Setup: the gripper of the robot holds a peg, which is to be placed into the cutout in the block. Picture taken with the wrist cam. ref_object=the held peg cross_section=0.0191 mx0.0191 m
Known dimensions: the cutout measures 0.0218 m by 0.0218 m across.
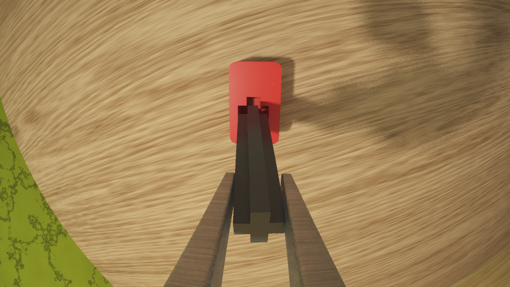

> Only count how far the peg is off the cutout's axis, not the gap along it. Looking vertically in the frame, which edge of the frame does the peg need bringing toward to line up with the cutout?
The top edge
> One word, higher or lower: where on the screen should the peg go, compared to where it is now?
higher
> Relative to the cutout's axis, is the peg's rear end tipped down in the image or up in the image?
down
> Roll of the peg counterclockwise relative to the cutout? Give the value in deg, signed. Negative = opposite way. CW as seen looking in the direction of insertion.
0
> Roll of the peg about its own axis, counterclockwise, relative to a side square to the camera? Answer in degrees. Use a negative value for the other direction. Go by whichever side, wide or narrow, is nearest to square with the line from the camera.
-4
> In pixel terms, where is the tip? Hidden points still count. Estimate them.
[252, 118]
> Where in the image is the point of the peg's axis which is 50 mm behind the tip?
[255, 165]
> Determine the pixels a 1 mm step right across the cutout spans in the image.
1.4
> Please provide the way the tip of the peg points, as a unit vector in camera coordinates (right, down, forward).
[-0.04, -0.55, 0.84]
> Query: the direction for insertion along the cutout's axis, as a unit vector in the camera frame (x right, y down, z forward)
[0.02, -0.37, 0.93]
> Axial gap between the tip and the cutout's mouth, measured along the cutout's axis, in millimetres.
Can't tell exactly from nearly end-on: about 5 to 23 mm. A side view would help.
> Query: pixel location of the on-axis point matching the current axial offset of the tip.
[252, 115]
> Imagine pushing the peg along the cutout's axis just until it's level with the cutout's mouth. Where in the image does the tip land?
[252, 115]
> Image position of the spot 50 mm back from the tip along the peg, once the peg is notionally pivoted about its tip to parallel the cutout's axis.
[249, 147]
